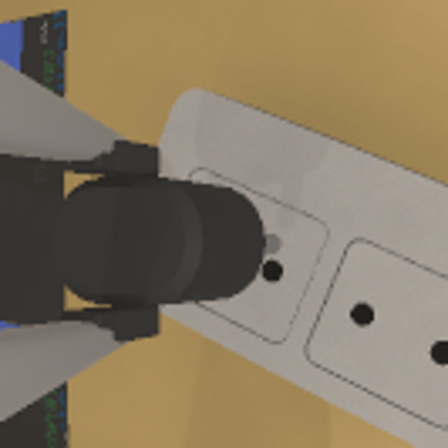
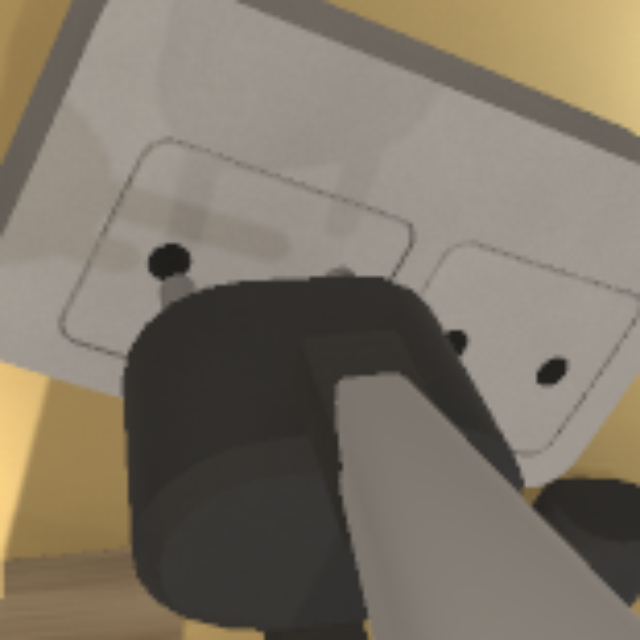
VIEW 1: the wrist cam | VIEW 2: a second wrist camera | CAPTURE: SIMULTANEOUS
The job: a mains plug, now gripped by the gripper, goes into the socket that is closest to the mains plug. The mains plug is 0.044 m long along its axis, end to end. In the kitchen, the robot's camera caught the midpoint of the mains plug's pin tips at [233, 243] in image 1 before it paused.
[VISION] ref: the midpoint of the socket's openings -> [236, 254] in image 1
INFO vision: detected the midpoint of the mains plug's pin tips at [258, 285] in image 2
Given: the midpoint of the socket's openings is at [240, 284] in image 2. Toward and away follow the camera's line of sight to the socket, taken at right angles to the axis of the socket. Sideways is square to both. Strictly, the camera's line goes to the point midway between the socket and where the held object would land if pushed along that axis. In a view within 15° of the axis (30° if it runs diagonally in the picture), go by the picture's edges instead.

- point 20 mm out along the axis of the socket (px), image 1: [193, 256]
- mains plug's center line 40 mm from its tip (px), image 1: [127, 241]
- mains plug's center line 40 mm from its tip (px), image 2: [330, 522]
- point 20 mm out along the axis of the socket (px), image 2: [273, 384]
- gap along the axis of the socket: 4 mm
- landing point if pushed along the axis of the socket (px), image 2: [252, 267]
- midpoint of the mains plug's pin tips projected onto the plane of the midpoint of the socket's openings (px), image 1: [241, 243]
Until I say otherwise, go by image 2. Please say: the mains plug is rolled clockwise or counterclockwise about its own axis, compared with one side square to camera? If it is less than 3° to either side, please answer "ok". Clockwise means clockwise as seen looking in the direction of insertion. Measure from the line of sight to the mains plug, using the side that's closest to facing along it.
clockwise
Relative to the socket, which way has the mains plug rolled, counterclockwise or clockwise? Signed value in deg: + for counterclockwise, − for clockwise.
23
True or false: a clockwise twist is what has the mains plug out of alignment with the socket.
False
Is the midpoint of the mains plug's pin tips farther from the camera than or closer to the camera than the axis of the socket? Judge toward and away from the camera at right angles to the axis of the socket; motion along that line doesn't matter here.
closer
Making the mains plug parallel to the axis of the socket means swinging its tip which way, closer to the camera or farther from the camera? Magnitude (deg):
closer, 2°
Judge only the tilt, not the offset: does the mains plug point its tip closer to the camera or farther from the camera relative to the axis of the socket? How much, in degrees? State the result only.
farther, 2°
